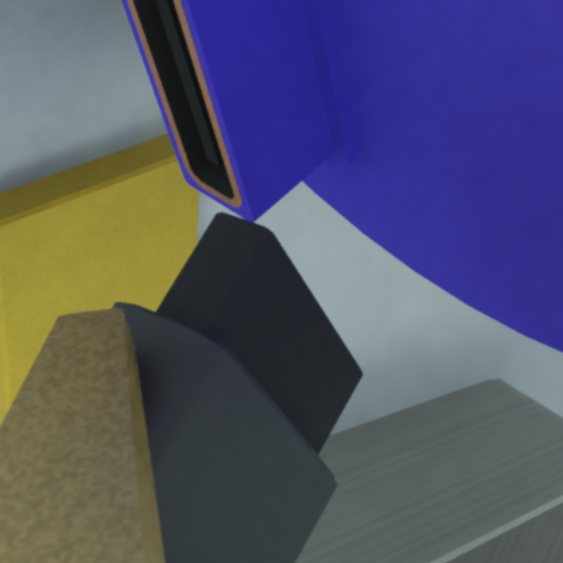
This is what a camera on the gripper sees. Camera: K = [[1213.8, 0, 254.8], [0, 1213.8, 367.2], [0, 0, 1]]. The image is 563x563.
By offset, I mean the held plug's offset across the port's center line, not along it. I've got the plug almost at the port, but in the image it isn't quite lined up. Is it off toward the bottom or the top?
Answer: bottom

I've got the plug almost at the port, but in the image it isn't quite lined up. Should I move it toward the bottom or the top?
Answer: top

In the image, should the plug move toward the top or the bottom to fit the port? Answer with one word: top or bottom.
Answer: top

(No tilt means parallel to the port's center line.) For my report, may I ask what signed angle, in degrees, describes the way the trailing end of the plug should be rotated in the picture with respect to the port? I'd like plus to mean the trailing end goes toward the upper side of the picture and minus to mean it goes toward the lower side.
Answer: +17°

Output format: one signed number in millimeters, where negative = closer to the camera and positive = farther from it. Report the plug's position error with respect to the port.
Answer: -1
